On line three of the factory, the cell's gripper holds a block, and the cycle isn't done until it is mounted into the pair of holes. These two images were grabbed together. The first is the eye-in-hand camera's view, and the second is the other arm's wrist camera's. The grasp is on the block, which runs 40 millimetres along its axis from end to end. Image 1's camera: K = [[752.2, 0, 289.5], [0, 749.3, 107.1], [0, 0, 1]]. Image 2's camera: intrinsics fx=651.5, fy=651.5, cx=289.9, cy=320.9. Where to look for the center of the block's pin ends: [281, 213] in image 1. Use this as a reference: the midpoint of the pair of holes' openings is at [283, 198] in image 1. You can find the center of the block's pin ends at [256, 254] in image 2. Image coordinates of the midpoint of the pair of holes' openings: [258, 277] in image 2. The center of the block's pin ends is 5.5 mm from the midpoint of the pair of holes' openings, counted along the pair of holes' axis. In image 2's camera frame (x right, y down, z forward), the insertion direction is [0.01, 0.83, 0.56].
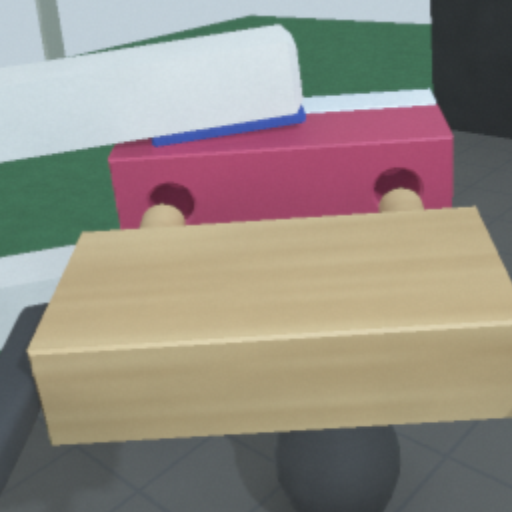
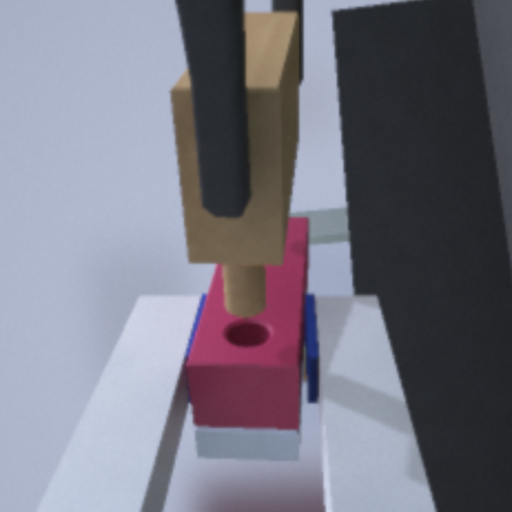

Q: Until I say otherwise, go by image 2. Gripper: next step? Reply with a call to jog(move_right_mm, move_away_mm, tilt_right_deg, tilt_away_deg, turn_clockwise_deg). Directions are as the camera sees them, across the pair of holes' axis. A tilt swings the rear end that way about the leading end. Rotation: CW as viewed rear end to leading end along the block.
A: jog(0.1, 0.4, 0, 0, 0)

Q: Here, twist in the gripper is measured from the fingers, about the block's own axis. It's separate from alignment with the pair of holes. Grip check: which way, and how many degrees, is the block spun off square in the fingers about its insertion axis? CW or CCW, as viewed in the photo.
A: CCW 4.3°

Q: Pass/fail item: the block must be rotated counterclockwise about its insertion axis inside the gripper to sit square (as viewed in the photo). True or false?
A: False

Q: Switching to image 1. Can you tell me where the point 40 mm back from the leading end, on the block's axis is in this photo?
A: [281, 384]

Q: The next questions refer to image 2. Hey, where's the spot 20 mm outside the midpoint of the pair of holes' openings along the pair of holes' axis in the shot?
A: [254, 186]

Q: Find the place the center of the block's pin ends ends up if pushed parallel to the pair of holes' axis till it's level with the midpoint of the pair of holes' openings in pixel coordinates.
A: [257, 278]

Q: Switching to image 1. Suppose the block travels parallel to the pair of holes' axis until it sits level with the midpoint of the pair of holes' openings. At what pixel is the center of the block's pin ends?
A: [281, 197]
